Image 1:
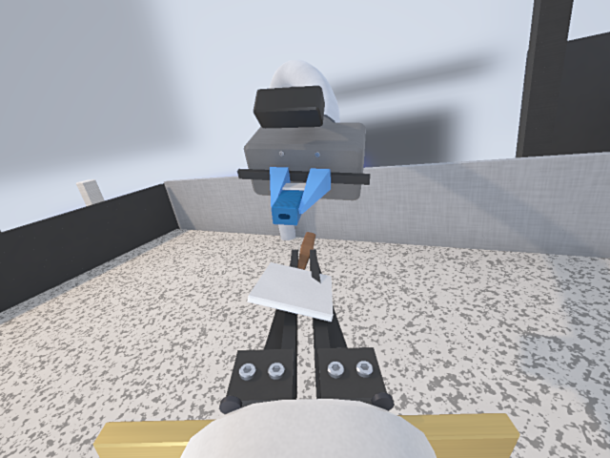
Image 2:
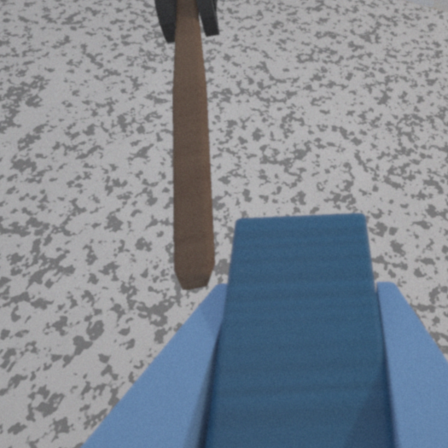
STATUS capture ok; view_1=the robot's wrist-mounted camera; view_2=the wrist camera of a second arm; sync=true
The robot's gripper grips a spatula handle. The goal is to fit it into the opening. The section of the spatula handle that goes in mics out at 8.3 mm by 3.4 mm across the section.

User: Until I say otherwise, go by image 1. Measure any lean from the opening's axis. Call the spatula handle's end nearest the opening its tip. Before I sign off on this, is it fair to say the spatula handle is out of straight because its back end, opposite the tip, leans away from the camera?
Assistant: No
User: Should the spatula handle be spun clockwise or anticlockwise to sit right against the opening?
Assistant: anticlockwise
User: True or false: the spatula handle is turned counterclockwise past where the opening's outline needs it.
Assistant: False
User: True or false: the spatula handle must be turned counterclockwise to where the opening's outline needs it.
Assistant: True
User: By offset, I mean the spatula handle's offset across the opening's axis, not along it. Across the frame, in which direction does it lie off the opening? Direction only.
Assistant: right
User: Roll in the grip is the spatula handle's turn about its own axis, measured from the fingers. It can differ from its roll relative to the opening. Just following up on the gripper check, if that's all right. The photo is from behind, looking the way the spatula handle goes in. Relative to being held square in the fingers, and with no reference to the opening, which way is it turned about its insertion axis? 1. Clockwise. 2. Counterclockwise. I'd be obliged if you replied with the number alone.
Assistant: 1
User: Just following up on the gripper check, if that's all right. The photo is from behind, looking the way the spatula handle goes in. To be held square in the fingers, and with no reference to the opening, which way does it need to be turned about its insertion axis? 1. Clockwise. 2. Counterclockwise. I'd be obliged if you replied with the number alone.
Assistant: 2
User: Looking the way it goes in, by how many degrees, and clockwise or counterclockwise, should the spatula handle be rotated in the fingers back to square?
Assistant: It should be rotated 13° counterclockwise back to square.
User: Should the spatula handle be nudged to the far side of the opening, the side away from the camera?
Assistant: No
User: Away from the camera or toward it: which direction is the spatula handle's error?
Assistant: Away from the camera.
